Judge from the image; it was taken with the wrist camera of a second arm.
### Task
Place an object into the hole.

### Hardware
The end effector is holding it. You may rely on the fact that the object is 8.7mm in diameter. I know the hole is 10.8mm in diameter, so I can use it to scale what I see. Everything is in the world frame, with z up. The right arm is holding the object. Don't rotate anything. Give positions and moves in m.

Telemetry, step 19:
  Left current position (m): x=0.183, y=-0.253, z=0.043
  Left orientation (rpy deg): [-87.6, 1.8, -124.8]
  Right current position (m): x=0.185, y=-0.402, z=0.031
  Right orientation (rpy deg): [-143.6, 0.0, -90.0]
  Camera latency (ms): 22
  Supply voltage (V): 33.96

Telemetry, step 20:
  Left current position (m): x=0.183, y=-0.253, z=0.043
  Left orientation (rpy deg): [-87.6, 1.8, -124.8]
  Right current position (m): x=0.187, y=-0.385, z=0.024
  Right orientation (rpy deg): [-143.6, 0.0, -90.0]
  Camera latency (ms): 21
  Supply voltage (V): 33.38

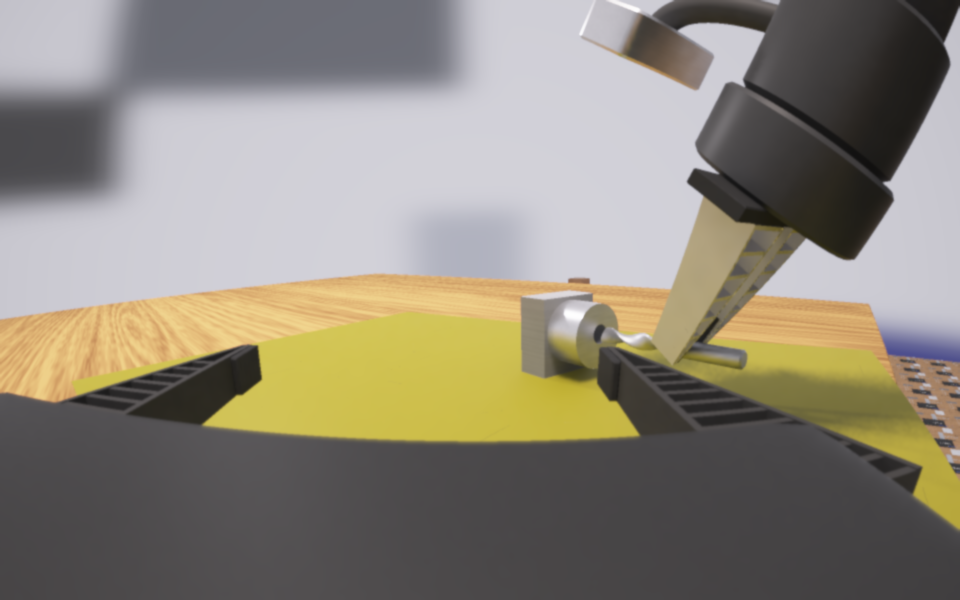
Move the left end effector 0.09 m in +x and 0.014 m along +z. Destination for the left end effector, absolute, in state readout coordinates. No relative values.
x=0.273, y=-0.253, z=0.057
